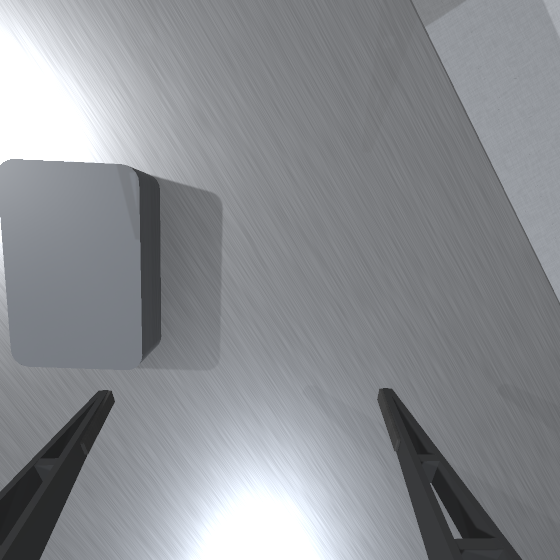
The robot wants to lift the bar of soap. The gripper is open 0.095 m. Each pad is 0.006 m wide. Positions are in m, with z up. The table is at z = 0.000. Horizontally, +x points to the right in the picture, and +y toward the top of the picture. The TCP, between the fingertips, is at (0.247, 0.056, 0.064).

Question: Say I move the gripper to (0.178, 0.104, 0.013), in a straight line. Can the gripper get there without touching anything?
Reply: No.

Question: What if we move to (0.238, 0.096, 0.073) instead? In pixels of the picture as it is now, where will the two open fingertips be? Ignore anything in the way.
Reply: (61, 290) and (363, 289)

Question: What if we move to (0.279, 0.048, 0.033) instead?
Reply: (217, 378) and (425, 377)
